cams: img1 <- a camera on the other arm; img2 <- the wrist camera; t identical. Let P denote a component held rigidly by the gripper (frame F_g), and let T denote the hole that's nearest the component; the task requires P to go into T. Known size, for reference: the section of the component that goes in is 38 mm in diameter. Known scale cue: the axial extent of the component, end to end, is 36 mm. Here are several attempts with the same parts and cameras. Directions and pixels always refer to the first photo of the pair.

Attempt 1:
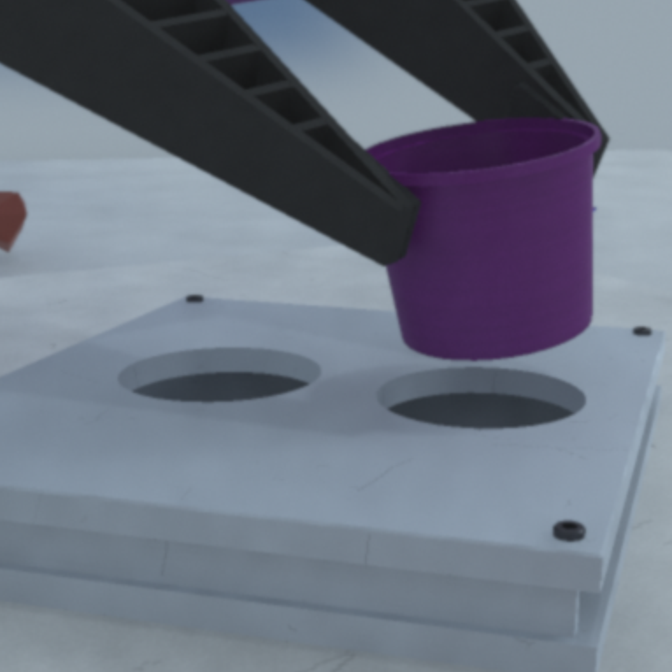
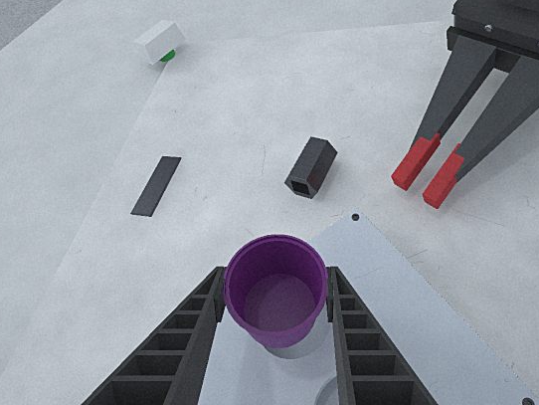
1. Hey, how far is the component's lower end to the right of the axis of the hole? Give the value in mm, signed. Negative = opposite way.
2.7

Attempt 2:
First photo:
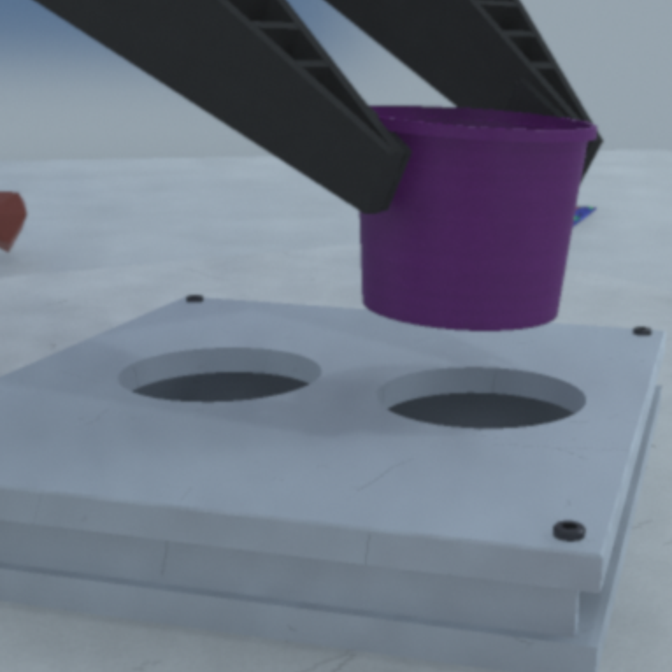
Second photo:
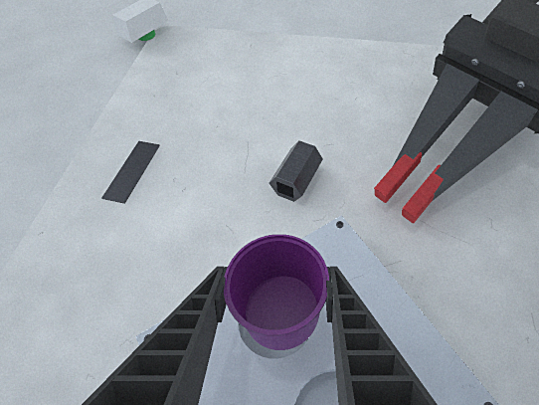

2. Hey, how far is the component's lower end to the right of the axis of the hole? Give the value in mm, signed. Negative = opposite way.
-4.5

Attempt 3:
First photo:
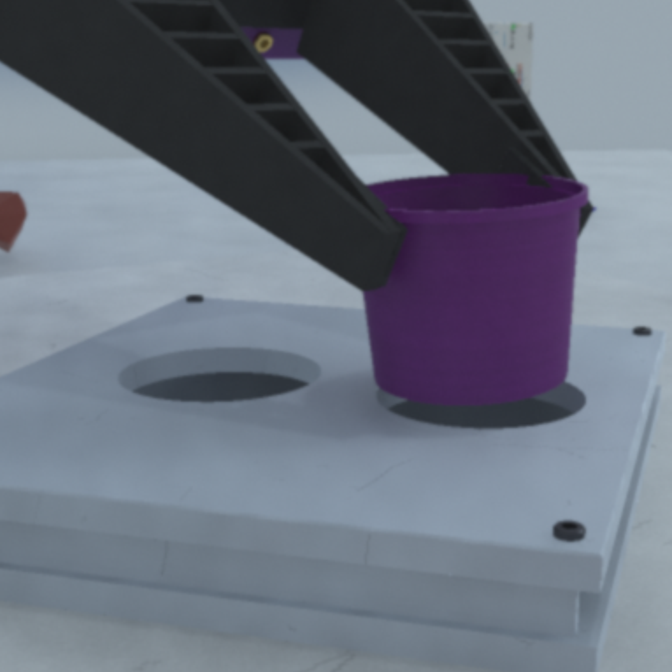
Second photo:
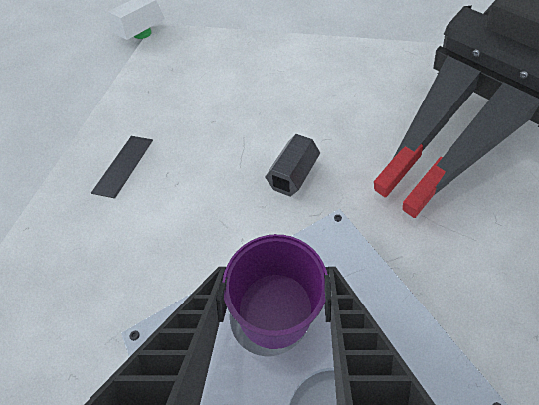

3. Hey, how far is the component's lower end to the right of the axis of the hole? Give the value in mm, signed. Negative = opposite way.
-2.1

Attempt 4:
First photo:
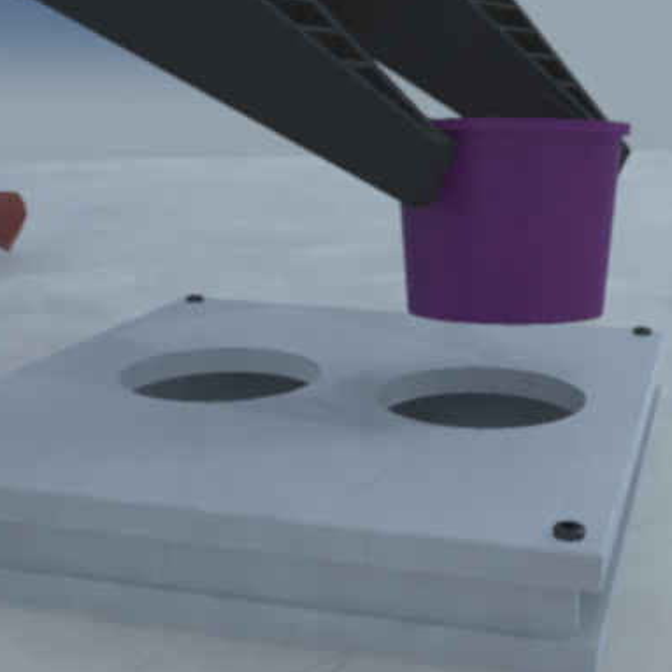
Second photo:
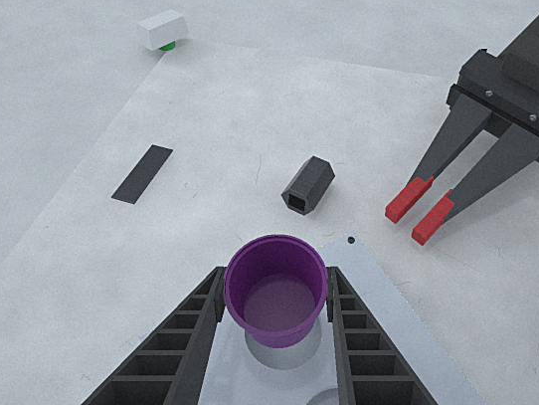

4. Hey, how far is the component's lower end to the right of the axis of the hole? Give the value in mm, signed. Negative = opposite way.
4.3
